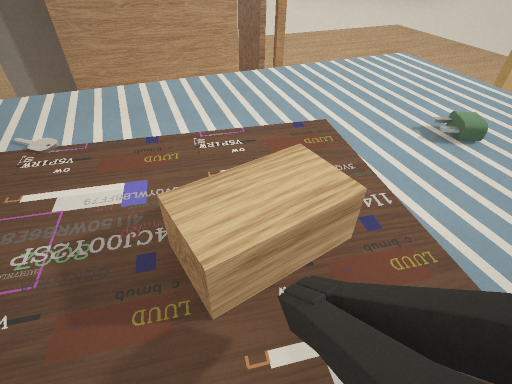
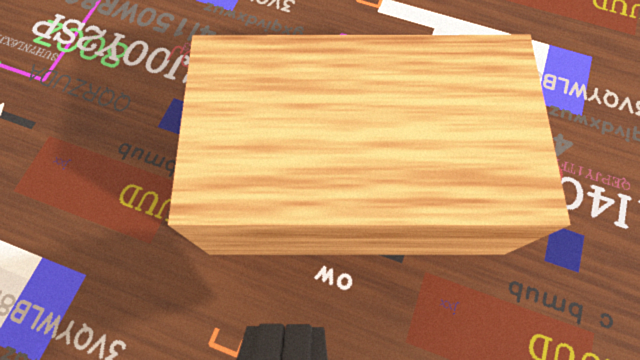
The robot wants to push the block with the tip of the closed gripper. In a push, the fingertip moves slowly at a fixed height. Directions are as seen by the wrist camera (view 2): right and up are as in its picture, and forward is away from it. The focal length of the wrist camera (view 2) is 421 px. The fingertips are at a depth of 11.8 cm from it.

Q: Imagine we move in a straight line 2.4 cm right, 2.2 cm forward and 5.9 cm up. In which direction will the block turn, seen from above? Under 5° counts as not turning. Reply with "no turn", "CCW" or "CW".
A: no turn

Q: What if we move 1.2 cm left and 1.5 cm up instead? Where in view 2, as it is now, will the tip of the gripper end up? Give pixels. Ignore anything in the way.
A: (243, 294)

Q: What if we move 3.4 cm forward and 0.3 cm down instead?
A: (293, 319)

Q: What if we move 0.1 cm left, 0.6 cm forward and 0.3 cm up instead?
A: (284, 330)

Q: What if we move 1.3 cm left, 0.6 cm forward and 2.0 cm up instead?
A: (242, 270)
